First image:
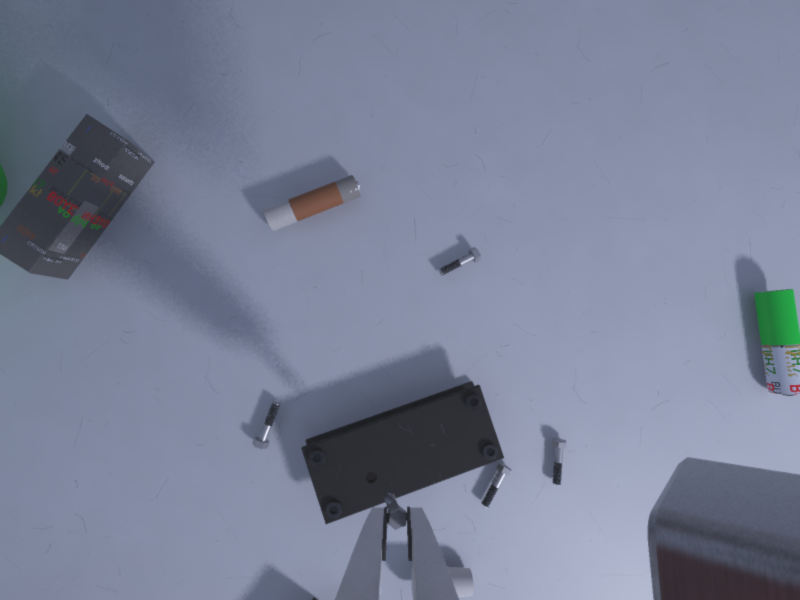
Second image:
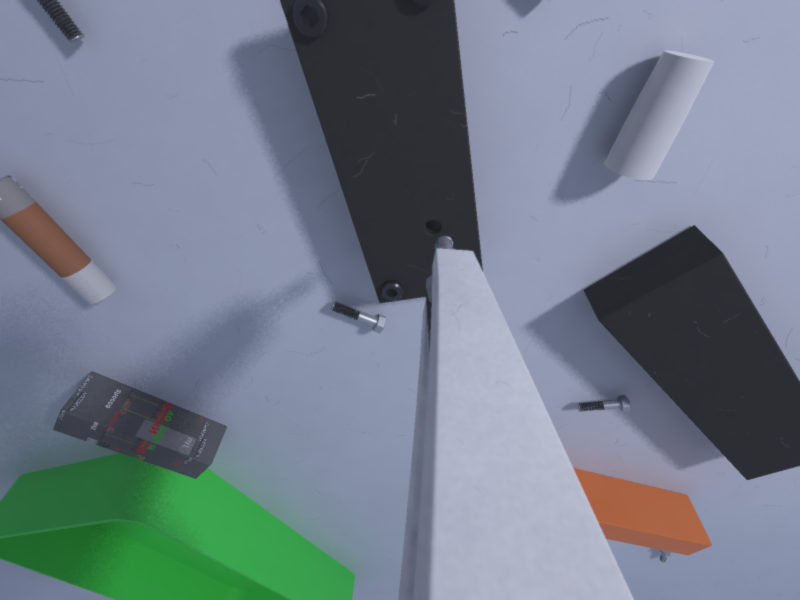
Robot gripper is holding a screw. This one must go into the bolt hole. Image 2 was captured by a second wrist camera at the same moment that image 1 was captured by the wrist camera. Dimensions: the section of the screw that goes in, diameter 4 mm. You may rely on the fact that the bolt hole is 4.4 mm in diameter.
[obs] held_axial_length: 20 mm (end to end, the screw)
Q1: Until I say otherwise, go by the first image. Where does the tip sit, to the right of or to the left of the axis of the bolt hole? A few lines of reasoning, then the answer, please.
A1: Tip at (389, 497), bolt hole at (371, 477)
Gap along the axis ≈ 18.9 mm
Pushed straight in, it lands at (387, 479)
Its miss has a component of 15.9 px to the right
Scale that way ≈ 2.35 px/mm
Offset = 15.9 / 2.35 = 6.8 mm
Answer: right
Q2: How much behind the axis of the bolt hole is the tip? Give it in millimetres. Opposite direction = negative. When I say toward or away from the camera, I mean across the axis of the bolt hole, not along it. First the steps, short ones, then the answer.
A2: The first image: tip at (389, 497), bolt hole at (371, 477)
The second image: tip at (444, 243), bolt hole at (432, 227)
Let g be the gap along the axis, d the offset away from the first image's camera, and s the offset to the right in the first image
s ≈ 6.7 mm
In the first image it looks 7.6 mm out along the axis: 0.34 g + 0.94 d - 0.05 s = 7.6
In the second image it looks 3.7 mm out along the axis: 0.49 g + 0.09 d - 0.86 s = 3.7
Solving: g = 19.0 mm, d = 1.6 mm
Answer: 1.6
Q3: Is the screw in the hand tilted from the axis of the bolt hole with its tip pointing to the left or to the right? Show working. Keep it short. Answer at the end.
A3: Tip at (389, 497)
20 mm back along its center line: (397, 518)
If it were straight, that would be at (392, 522)
The difference has a component of 5.0 px to the right
At about 3.02 px/mm, that's 5.0 / 3.02 = 1.7 mm
Its tail end leans asin(1.7 / 20) = 5° that way, so its tip points to the left
Answer: left
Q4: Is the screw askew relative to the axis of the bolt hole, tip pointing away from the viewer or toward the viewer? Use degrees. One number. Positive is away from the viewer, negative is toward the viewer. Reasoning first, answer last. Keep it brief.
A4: Tip at (389, 497)
20 mm back along its center line: (397, 518)
If it were straight, that would be at (392, 522)
The difference has a component of 3.2 px toward the viewer
At about 3.09 px/mm, that's 3.2 / 3.09 = 1.0 mm
Its tail end leans asin(1.0 / 20) = 3° that way, so its tip points away from the viewer
Answer: 3
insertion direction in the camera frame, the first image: [-0.07, 0.05, 1.00]
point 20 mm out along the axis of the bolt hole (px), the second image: (434, 270)
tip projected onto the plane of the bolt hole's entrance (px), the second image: (441, 205)
